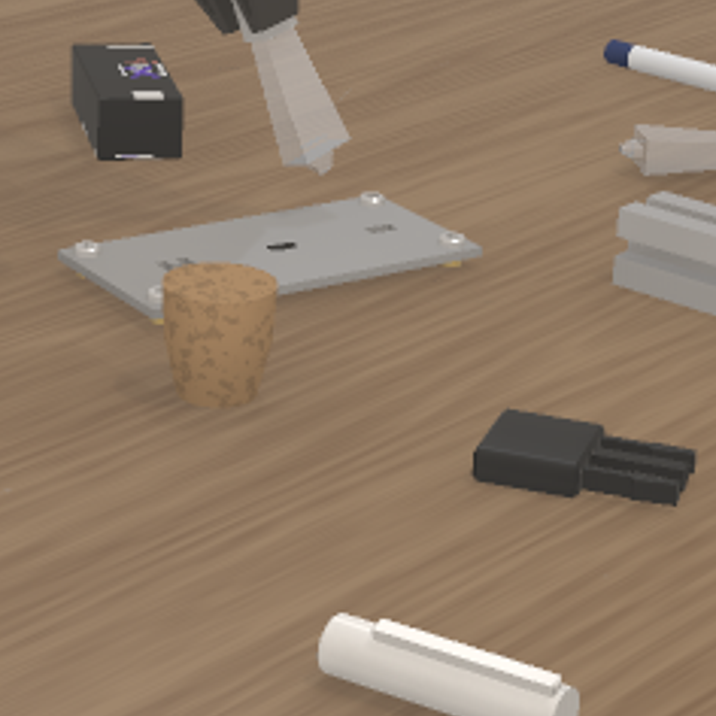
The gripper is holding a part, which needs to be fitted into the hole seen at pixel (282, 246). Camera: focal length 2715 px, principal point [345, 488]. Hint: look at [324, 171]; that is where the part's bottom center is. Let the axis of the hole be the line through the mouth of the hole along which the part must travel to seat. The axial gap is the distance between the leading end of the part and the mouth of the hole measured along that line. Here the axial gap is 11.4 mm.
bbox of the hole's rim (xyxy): [264, 241, 299, 251]
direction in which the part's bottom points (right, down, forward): [0.35, 0.87, 0.34]
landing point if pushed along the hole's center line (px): [322, 213]
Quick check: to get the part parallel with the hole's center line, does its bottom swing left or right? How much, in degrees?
left, 23 deg
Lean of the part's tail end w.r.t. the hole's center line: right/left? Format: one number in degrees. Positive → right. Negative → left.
-23
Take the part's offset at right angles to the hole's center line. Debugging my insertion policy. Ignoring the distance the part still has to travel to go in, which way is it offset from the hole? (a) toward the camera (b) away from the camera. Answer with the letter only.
b
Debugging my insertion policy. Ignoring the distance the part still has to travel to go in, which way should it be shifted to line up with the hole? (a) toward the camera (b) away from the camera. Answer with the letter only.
a
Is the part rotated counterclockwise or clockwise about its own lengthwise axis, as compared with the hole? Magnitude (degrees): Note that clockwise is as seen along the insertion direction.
Can't tell exactly from this view: somewhere between 27 deg clockwise and 21 deg counterclockwise. I'd look again from closer, or from another side.
